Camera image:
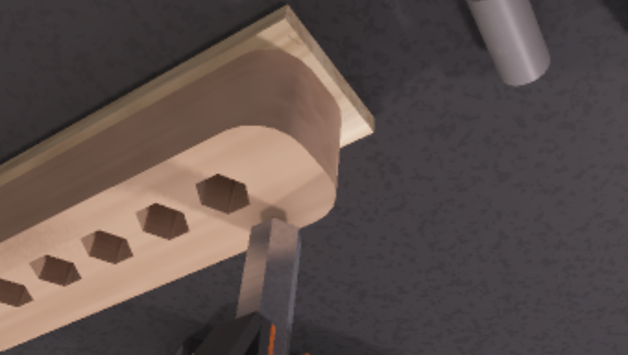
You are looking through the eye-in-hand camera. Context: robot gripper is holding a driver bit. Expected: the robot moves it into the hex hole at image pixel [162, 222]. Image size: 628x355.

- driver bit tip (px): [276, 233]
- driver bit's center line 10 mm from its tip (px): [270, 278]
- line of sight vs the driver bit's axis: 49°
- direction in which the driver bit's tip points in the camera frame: [0.00, -0.78, 0.63]
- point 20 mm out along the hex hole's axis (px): [137, 315]
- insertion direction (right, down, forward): [0.00, -0.78, 0.63]
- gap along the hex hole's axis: 1.8 mm
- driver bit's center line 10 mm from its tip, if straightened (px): [270, 278]
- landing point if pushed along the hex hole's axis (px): [277, 225]
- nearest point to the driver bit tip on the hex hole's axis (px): [160, 229]
